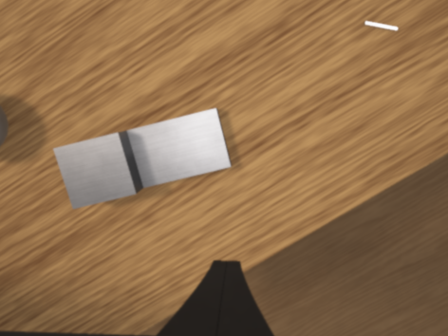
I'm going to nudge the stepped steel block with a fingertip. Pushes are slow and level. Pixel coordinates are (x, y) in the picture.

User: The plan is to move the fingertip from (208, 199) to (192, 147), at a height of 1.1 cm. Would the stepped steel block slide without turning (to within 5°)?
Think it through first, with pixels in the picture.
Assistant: In the picture, it goes mostly up.
The center of mass is at (132, 160).
The push's line passes right of the center of mass.
Pushing up, right of the center of mass, turns it counterclockwise.
Answer: No.
